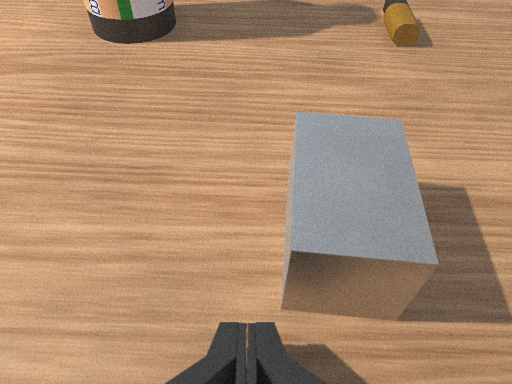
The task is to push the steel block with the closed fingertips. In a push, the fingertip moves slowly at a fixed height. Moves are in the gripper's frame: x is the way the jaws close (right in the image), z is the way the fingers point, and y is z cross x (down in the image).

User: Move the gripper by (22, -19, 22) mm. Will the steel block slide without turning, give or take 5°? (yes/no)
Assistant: yes
